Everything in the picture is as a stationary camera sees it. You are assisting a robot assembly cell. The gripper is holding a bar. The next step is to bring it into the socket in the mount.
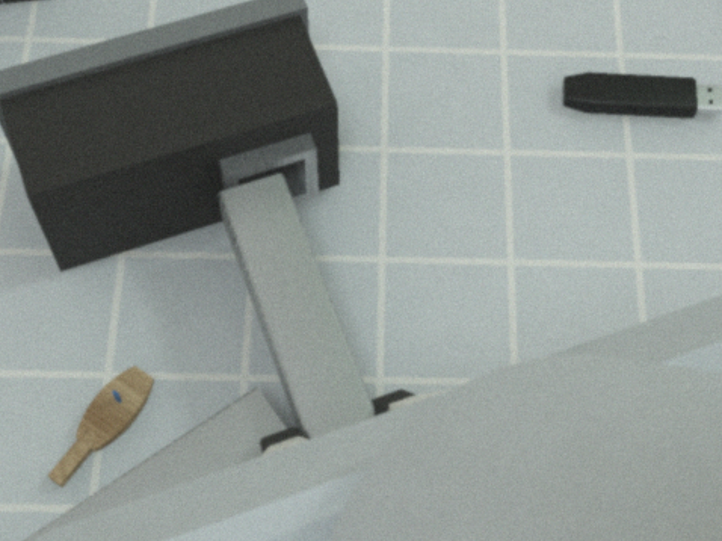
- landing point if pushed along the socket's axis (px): (250, 194)
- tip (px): (252, 199)
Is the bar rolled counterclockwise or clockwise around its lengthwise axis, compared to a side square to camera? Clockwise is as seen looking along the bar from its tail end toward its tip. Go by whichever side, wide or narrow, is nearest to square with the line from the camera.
clockwise
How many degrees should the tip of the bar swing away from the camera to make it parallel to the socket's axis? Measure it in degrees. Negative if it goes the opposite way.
0
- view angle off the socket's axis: 61 degrees
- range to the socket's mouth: 30.0 cm
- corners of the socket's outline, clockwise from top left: (238, 179), (304, 158), (307, 193), (243, 213)
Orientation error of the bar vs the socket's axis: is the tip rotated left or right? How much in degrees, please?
0 degrees
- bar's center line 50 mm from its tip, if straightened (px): (326, 395)
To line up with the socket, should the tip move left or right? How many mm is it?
right, 5 mm
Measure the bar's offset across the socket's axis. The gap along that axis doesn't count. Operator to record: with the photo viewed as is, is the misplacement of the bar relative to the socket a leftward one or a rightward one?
Leftward
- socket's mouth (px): (273, 186)
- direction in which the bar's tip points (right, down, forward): [-0.36, -0.83, 0.43]
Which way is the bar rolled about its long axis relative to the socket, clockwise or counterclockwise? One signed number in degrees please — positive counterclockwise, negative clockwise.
0
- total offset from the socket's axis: 5 mm
